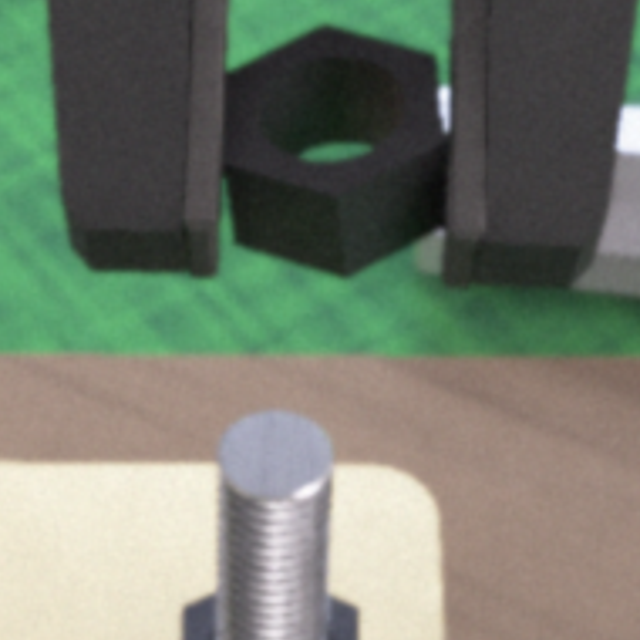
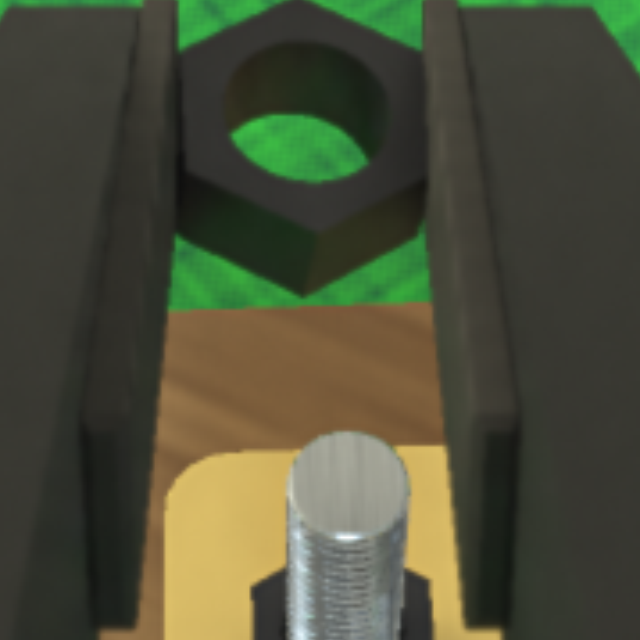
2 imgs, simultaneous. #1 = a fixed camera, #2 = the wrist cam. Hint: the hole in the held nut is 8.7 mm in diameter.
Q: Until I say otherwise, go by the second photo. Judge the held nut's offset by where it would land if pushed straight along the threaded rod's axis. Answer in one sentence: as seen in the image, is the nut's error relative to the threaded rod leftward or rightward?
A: Its error is leftward.
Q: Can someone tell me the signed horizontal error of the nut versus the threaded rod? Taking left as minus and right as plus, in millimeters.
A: -3.5 mm
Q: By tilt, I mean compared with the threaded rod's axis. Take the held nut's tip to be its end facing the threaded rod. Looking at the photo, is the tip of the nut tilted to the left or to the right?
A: To the left.
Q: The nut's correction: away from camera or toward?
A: Toward the camera.
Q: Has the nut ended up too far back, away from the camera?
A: Yes
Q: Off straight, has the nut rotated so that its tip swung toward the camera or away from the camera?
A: Away from the camera
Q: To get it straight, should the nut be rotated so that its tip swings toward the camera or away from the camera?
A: Toward the camera
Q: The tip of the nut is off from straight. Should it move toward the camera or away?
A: toward
